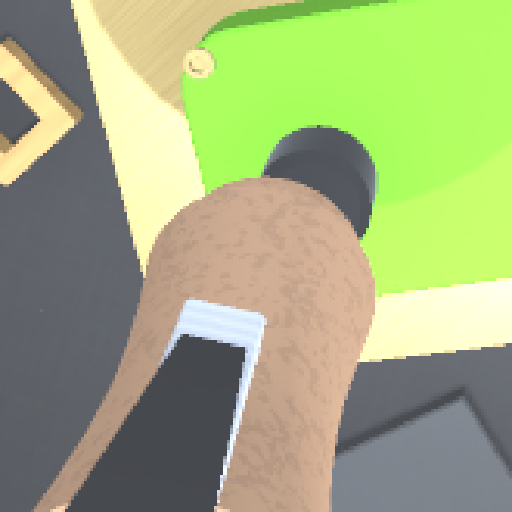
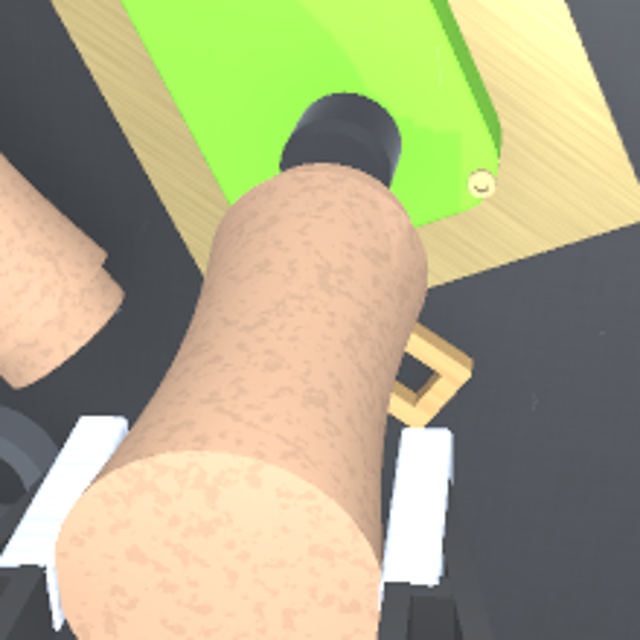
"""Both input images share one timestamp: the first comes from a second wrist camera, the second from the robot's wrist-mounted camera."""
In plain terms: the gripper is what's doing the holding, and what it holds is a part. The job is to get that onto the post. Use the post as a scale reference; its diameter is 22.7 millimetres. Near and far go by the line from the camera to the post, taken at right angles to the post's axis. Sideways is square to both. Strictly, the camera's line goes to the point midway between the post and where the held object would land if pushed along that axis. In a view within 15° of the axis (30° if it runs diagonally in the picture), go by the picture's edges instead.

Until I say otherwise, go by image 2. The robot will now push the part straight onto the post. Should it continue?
Not yet. Tilt the part's rear end 2° to the left and 3° further from the camera, pivoting on its leading end. Move the part 4.0 mm to the left and 3.0 mm nearer to the camera. Then slide it straight on.
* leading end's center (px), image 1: [268, 263]
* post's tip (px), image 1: [310, 211]
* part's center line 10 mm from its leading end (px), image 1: [260, 292]
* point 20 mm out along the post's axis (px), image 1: [295, 257]
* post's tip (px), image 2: [333, 175]
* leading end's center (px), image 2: [327, 244]
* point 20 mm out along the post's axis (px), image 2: [312, 224]
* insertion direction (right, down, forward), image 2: [0.12, -0.37, 0.92]
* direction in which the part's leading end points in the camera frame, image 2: [0.07, -0.35, 0.93]
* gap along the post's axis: 19.6 mm
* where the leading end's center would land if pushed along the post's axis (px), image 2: [347, 195]
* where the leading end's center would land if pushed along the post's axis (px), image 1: [285, 218]
